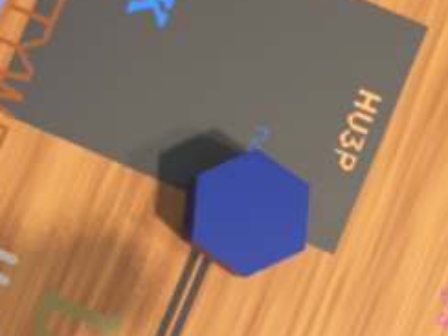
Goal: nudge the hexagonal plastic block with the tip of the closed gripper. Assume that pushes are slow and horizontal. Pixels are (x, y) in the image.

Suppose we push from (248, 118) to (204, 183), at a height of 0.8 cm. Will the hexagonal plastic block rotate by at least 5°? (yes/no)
yes
